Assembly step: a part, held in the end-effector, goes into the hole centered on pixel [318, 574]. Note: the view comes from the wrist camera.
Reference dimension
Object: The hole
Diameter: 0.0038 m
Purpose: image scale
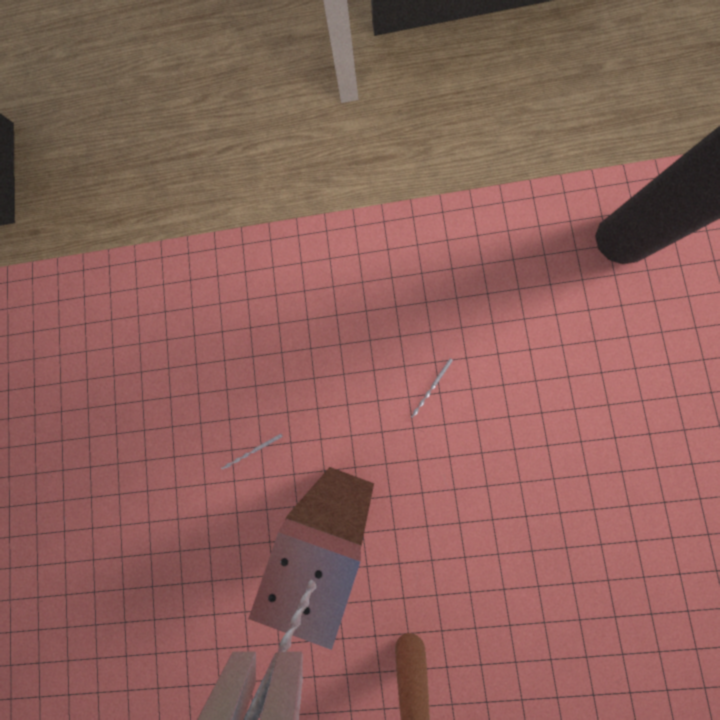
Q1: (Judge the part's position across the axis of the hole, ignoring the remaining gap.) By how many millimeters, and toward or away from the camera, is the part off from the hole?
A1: 5.7 mm toward the camera.

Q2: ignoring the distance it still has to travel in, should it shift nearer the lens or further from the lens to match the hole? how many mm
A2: further from the lens, 5.7 mm

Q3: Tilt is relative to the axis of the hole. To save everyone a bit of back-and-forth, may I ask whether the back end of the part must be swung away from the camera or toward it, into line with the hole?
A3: Toward

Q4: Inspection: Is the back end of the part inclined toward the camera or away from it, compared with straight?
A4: The back end is inclined 11° away from the camera.

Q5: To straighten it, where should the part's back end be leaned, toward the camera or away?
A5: It should be leaned toward the camera.

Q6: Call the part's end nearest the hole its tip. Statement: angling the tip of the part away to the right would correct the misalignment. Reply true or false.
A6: false

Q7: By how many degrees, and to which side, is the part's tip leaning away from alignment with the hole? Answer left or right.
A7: 8 degrees, right

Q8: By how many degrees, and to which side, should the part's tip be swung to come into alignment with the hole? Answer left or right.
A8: 8 degrees, left
